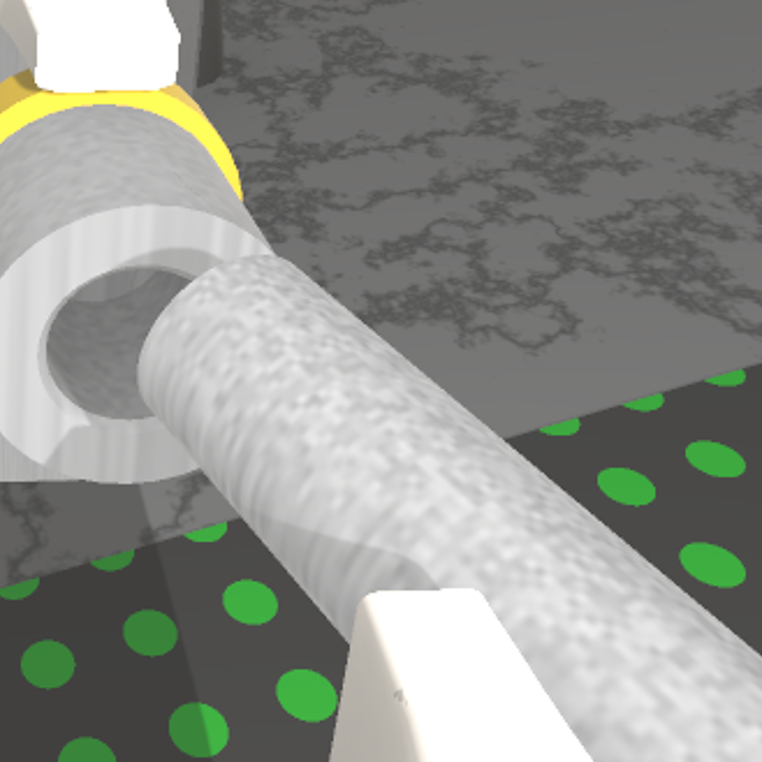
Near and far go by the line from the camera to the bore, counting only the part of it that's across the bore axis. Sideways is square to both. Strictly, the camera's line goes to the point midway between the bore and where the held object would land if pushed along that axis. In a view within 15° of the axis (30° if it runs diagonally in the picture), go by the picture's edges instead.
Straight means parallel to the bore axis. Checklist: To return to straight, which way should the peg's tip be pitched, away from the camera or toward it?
The tip should be pitched 13.8° away from the camera.
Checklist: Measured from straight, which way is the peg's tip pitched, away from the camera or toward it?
The tip is pitched 13.8° toward the camera.
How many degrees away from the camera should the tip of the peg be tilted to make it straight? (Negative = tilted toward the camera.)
13.8°
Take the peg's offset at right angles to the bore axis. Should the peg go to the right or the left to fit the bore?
It should go to the left.
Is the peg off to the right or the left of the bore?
It's off to the right.
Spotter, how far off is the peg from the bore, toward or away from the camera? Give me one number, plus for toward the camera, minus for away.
+7.0 mm
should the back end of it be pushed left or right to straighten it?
left
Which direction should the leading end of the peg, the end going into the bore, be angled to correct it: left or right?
right
